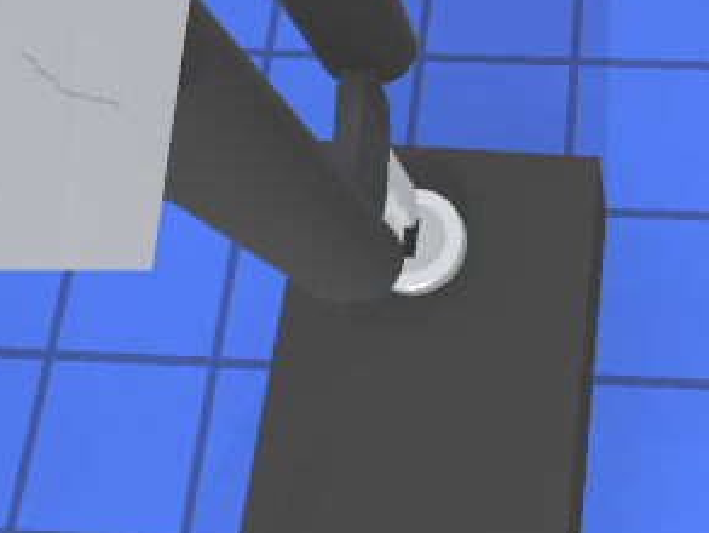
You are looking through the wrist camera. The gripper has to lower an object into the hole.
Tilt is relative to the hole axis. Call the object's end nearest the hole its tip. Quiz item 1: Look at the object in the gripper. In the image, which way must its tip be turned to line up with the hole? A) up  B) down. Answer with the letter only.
B
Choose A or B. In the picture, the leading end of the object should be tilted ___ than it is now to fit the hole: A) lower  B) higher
A
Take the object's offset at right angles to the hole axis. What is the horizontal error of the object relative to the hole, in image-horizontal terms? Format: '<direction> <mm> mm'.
right 3.5 mm
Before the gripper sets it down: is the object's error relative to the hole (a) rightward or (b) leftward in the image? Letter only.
a
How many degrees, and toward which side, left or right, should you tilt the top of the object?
4 degrees, left
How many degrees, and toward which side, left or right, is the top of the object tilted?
4 degrees, right
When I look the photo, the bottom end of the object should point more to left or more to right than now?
right
